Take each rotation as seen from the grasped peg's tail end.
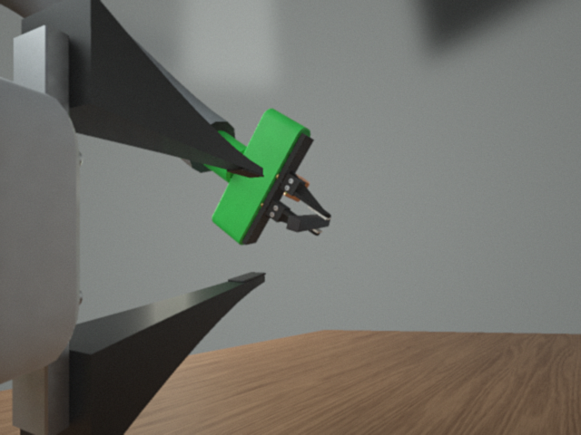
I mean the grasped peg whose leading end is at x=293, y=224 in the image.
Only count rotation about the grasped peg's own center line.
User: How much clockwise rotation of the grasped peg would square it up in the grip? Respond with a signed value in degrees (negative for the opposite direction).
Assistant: -18

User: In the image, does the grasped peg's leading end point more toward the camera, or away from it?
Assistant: Toward

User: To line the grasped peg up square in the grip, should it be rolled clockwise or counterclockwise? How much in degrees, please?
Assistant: Counterclockwise, 18°
